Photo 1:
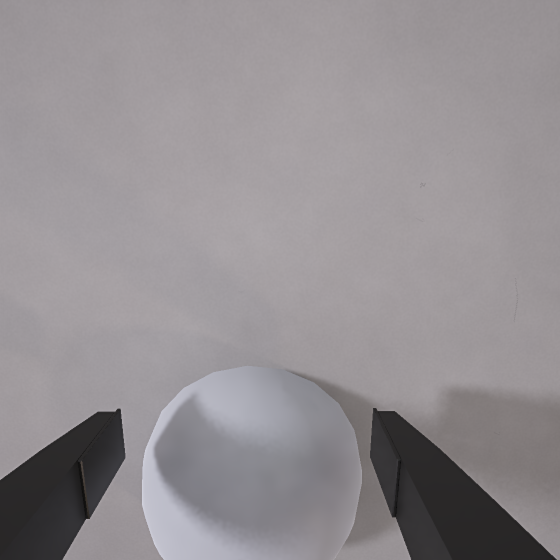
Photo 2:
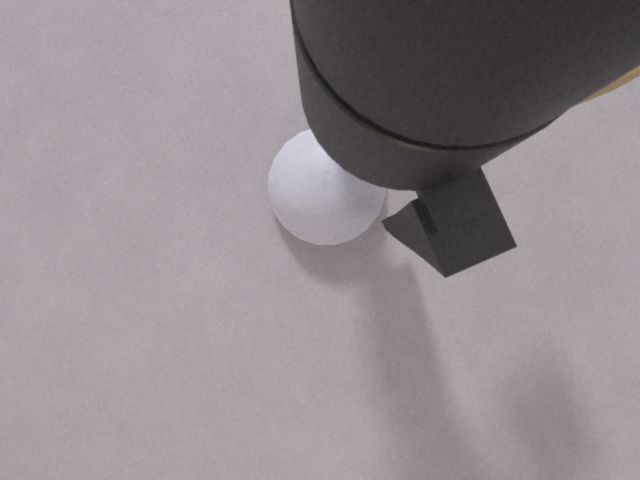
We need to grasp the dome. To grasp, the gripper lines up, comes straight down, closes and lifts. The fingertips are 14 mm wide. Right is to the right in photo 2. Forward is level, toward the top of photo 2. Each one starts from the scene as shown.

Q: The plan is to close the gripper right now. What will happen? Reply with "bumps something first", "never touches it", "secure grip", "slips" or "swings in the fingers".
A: slips

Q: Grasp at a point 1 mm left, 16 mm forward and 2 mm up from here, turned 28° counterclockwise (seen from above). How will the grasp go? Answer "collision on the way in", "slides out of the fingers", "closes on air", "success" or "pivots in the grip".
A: closes on air
